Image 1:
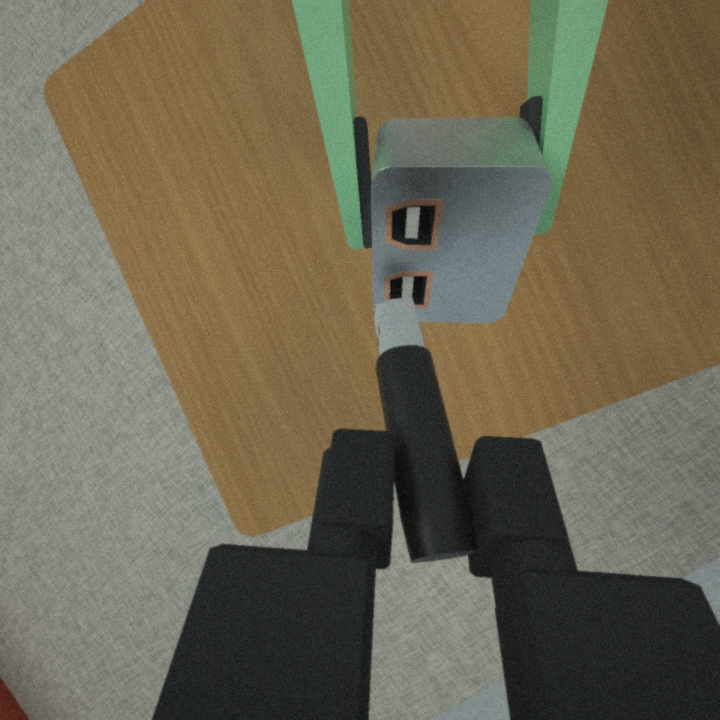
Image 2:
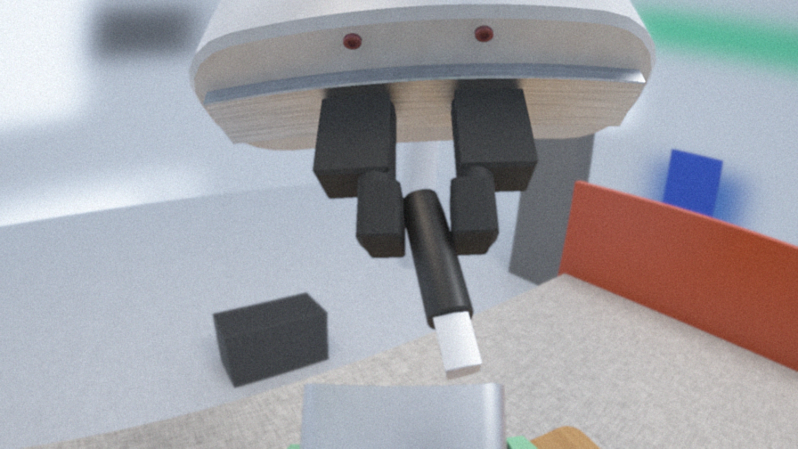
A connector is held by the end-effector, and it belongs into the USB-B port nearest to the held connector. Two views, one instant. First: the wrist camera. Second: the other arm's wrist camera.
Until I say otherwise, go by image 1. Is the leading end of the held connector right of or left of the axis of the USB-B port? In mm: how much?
left, 3.1 mm
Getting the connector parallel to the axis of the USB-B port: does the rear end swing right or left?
left
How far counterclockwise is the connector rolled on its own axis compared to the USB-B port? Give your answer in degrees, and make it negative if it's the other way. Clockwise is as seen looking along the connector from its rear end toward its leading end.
-3
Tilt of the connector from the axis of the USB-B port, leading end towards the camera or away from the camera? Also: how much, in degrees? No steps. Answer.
towards, 6°
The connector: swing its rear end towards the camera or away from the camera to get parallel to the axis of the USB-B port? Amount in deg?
towards, 6°
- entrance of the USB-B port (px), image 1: [407, 290]
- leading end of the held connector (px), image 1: [392, 311]
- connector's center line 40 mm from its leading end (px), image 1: [435, 515]
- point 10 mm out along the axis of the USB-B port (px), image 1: [407, 325]
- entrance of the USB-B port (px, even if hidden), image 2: [449, 402]
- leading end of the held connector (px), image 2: [463, 372]
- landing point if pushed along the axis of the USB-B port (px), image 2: [464, 402]
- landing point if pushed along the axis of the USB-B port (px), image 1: [393, 290]
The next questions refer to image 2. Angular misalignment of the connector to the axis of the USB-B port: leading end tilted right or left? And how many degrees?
right, 11°
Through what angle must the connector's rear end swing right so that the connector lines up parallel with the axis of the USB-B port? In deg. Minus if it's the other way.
11
